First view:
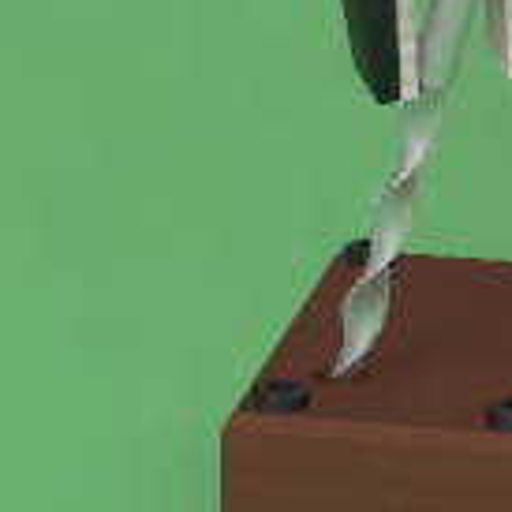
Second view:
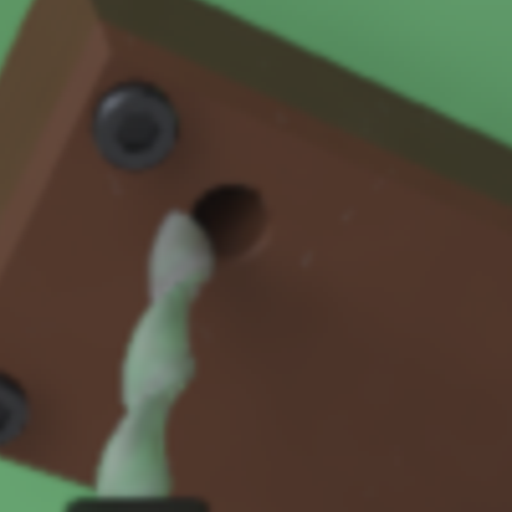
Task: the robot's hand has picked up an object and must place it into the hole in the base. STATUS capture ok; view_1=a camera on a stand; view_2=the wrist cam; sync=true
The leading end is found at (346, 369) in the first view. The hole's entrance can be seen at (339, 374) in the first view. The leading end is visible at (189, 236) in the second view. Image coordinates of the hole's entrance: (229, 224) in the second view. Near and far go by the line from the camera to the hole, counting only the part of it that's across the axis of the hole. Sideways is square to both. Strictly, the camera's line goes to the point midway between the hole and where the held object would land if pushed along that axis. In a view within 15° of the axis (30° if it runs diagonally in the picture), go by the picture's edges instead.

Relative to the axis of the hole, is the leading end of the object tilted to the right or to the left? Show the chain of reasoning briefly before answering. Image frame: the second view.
Leading end at (189, 236)
20 mm back along its center line: (153, 400)
If it were straight, that would be at (243, 368)
The difference has a component of 96.1 px to the left
At about 14.14 px/mm, that's 96.1 / 14.14 = 6.8 mm
Its tail end leans asin(6.8 / 20) = 20° that way, so its leading end points to the right
So: right

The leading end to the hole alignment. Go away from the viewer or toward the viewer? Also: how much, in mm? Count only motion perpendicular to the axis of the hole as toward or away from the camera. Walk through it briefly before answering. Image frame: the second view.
The second view: leading end at (189, 236), hole at (229, 224)
The first view: leading end at (346, 369), hole at (339, 374)
Let g be the gap along the axis, d the offset away from the second view's camera, and s the offset to the right in the second view
s ≈ -3.2 mm
In the second view it looks -0.5 mm out along the axis: 0.49 g + 0.87 d + 0.02 s = -0.5
In the first view it looks 0.6 mm out along the axis: 0.94 g + 0.21 d + 0.26 s = 0.6
Solving: g = 1.9 mm, d = -1.6 mm
So: 1.6 mm away
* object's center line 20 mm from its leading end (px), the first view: (388, 224)
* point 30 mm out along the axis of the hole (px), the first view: (343, 121)
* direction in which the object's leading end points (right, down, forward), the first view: [-0.24, 0.86, 0.45]
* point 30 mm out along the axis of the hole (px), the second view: (320, 428)
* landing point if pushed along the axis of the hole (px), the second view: (185, 226)
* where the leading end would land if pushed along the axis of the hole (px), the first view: (346, 384)
